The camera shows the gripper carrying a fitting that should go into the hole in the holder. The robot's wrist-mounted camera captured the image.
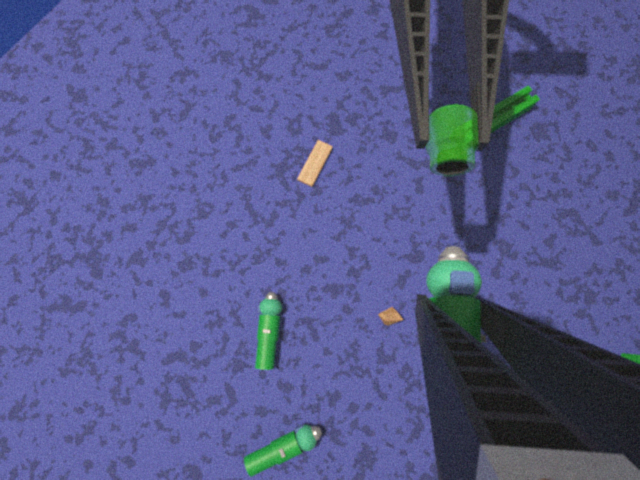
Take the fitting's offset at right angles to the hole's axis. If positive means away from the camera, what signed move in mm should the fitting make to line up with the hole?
-1.7 mm
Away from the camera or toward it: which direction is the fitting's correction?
Toward the camera.
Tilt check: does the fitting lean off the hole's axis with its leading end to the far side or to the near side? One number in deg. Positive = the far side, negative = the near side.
3
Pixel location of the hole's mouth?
[452, 168]
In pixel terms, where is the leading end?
[453, 248]
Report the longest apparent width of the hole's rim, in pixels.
31 px
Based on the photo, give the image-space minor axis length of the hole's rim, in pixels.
12 px
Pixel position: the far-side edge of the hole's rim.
[452, 174]
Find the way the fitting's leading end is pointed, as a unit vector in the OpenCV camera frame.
[0.09, -0.96, 0.27]
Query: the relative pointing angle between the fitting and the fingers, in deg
65°
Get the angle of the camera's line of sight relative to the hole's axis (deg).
66°
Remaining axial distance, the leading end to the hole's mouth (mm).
33.7 mm
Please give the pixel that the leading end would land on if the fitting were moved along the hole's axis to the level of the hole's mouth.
[451, 170]
